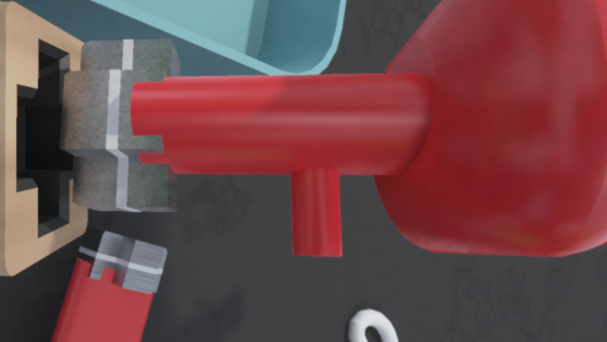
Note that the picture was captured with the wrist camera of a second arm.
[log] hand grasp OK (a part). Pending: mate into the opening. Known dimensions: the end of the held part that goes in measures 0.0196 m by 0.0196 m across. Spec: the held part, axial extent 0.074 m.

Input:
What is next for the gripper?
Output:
Twist the part 11.1° anticlockwise, as seen from its rear end. Shift the part 1.1 mm toward the bottom of the picture and 3.0 mm nearer to the camera. Then slide it straight in.
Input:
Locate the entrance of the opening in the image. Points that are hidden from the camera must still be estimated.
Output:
(55, 138)
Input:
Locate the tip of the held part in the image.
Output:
(86, 128)
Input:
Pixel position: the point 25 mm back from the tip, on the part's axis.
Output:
(293, 127)
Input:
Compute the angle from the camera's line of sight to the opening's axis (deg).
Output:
70.0
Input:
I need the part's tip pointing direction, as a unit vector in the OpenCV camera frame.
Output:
[-0.99, 0.00, 0.13]
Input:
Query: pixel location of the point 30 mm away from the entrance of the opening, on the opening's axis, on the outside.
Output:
(314, 137)
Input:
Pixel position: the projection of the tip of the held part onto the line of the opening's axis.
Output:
(79, 137)
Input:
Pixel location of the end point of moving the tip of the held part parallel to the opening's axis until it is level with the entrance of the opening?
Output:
(63, 128)
